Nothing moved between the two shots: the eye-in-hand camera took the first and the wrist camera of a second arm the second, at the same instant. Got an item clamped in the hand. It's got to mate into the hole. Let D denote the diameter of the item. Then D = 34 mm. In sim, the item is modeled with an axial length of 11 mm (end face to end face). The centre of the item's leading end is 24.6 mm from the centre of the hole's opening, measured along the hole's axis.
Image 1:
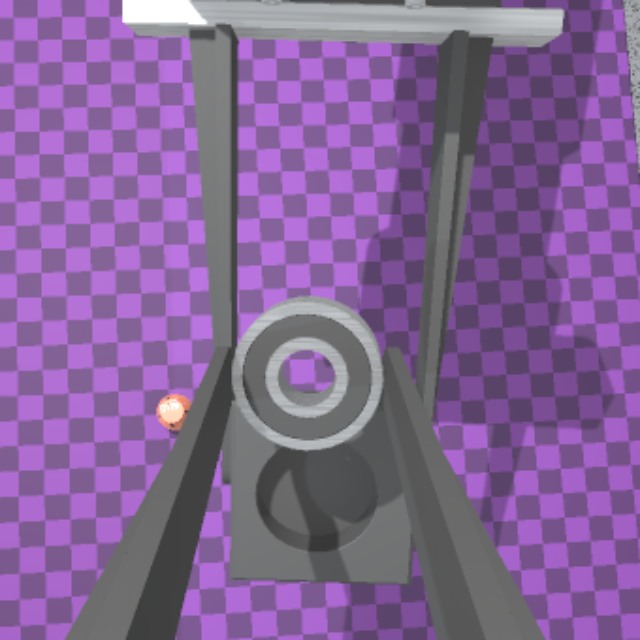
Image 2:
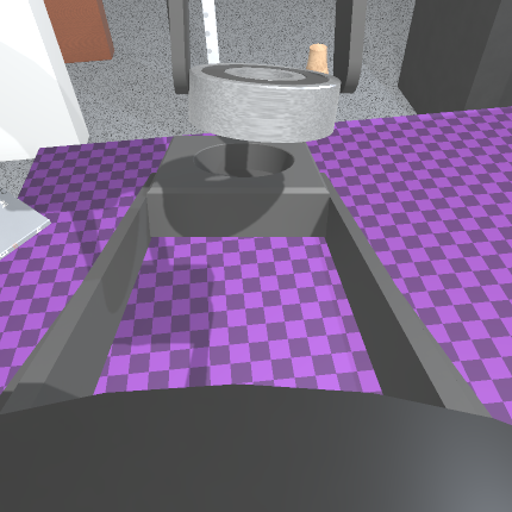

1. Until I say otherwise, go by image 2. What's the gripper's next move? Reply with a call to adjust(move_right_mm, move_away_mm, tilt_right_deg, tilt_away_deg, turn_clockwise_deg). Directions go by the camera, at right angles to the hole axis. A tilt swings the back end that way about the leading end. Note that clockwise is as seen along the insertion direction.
adjust(-4.7, 42.8, -4, -1, 0)
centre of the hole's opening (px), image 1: (317, 496)
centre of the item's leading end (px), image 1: (309, 367)
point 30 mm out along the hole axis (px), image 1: (318, 544)
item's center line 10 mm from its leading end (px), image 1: (307, 377)
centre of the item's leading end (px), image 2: (260, 121)
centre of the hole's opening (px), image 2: (243, 158)
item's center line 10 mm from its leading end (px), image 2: (264, 78)
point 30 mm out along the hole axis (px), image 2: (244, 69)
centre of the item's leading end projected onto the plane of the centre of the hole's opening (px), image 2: (258, 214)
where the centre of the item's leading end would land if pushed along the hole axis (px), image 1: (309, 348)
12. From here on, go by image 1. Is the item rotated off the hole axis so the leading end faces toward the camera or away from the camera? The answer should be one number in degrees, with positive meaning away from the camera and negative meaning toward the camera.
-1
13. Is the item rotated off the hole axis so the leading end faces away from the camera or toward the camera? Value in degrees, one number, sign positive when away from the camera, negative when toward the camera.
-1
